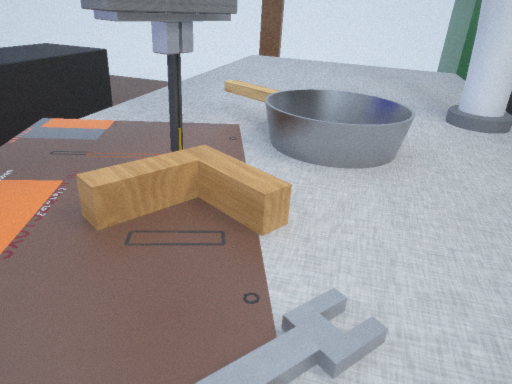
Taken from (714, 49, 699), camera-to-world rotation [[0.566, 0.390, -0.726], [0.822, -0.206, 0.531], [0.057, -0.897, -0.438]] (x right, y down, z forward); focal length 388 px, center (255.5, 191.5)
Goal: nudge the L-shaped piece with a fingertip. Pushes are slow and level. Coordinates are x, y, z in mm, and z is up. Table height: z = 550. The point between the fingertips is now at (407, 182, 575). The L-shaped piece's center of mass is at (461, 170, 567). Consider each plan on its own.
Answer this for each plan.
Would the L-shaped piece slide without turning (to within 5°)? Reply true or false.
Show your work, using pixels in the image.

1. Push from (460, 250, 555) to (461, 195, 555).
Center of mass: (191, 185)
Path: (270, 178) to (218, 192)
The line of the push goes through the center of mass.
That leaves almost no lever to turn it.
Answer: true

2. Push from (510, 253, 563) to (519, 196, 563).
Center of mass: (191, 185)
Path: (311, 192) to (260, 213)
Looking along the push, its line passes 61 mm left of the center of mass.
Pushing on the left turns it clockwise.
Answer: false

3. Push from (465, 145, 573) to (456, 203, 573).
Center of mass: (191, 185)
Path: (162, 187) to (224, 168)
The line of the push goes through the center of mass.
That leaves almost no lever to turn it.
Answer: true

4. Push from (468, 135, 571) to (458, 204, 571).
Center of mass: (191, 185)
Path: (151, 193) to (226, 171)
Looking along the push, its line passes 1 mm right of the center of mass.
That leaves almost no lever to turn it.
Answer: true

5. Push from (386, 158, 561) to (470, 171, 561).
Center of mass: (191, 185)
Path: (143, 162) to (198, 196)
The line of the push goes through the center of mass.
That leaves almost no lever to turn it.
Answer: true

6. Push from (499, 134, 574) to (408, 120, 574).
Center of mass: (191, 185)
Path: (166, 207) to (105, 164)
Looking along the push, its line passes 41 mm left of the center of mass.
Pushing on the left turns it clockwise.
Answer: false
